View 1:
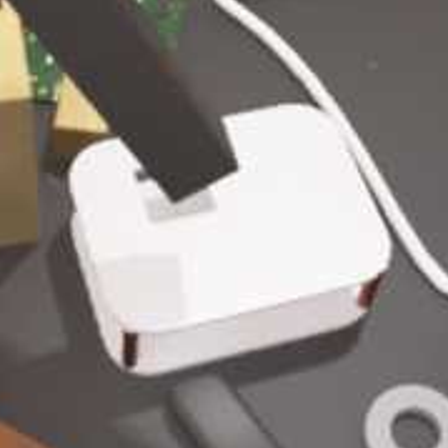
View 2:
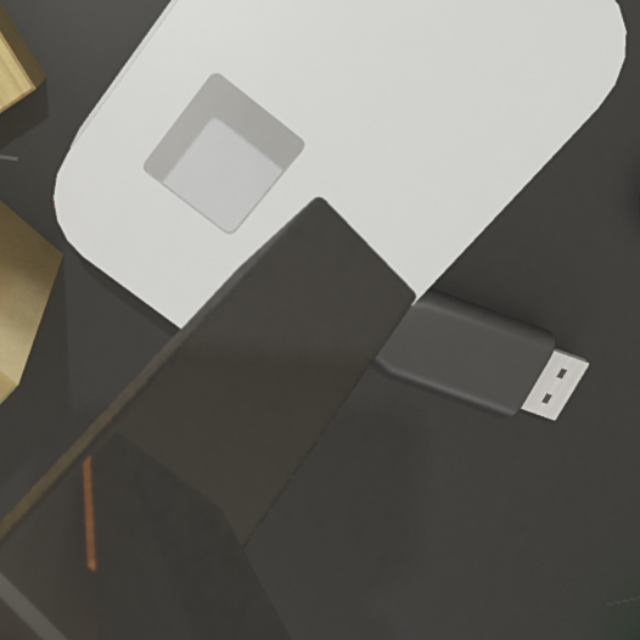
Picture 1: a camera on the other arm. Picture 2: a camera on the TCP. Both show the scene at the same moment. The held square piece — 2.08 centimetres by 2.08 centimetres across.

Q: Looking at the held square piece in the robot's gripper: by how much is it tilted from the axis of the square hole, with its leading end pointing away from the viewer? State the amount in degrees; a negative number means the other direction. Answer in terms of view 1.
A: -2
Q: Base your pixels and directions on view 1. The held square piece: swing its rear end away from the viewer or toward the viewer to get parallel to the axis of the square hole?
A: toward
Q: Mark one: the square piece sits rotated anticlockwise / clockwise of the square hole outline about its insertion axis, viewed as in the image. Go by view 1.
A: clockwise
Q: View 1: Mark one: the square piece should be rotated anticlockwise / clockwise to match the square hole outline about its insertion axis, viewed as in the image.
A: anticlockwise
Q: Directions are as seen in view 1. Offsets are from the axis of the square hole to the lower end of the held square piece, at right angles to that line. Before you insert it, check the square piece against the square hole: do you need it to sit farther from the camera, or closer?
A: Farther
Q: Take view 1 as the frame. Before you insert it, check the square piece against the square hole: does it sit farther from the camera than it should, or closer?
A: Closer
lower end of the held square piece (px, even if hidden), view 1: [200, 164]
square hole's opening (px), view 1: [174, 189]
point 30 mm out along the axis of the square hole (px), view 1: [180, 130]
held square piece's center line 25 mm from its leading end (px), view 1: [156, 107]
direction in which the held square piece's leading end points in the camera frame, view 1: [0.43, 0.64, 0.64]
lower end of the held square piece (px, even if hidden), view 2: [325, 280]
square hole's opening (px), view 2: [223, 156]
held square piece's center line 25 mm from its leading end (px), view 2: [254, 367]
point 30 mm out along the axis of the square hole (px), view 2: [230, 193]
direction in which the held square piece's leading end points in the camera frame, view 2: [0.54, -0.57, 0.62]
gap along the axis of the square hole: 38 mm
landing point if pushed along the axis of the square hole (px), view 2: [299, 218]
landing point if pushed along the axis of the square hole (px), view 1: [190, 238]
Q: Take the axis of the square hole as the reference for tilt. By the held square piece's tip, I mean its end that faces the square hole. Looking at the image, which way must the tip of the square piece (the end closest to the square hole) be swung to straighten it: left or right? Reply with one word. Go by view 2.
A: left
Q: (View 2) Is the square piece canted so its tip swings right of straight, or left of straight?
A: Right
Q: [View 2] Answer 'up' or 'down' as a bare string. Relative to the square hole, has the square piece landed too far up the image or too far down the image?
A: down
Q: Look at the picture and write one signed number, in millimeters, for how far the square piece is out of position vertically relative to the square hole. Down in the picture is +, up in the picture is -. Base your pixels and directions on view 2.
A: +11 mm
